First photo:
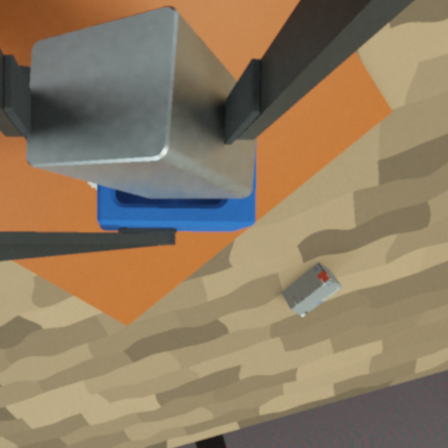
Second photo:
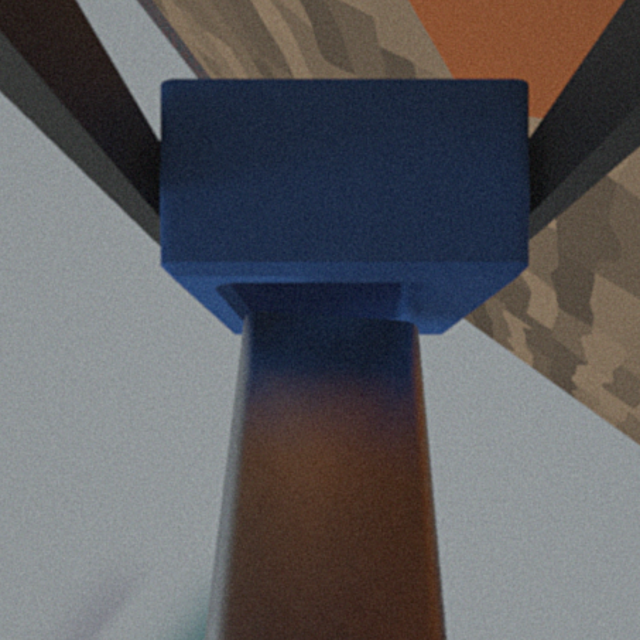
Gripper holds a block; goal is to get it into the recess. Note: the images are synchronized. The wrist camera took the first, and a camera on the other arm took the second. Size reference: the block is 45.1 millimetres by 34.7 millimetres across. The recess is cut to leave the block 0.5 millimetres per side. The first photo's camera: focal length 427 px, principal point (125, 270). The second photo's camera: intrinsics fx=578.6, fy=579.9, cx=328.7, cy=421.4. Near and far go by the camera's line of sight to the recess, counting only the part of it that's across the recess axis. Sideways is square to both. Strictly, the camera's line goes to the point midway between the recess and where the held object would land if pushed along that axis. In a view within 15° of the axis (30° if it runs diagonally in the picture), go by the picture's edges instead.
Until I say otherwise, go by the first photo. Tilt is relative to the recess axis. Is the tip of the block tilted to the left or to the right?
The tip is tilted to the right.

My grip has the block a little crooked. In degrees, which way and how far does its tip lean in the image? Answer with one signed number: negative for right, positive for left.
-28°

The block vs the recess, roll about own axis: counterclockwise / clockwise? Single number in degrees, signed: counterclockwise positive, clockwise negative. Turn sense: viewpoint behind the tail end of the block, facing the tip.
-4

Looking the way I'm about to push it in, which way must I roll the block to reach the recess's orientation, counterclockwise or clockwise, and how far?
Counterclockwise, 4°.

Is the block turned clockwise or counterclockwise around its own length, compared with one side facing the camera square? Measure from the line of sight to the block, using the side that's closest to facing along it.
Counterclockwise

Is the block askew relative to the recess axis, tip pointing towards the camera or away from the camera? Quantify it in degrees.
18° away

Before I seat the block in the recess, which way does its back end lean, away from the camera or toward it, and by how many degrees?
Toward the camera, by 18 degrees.

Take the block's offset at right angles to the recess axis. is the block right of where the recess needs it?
yes

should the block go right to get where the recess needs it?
no

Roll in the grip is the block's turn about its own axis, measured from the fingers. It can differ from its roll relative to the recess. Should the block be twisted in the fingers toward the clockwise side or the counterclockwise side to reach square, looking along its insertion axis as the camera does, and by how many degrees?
the counterclockwise side, 4 degrees

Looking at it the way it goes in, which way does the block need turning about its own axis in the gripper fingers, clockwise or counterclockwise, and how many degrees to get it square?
4° counterclockwise
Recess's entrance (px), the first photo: (170, 161)
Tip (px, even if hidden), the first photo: (197, 153)
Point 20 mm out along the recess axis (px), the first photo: (176, 147)
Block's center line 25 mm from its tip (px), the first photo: (169, 137)
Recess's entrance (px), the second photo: (327, 310)
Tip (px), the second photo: (325, 382)
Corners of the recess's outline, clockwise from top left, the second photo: (222, 284), (432, 284), (399, 327), (256, 327)
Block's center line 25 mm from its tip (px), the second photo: (322, 482)
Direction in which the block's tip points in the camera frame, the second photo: [0.01, -0.84, 0.54]
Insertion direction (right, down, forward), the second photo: [0.00, -1.00, 0.00]
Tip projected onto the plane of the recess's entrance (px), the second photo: (325, 318)
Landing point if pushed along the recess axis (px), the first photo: (191, 163)
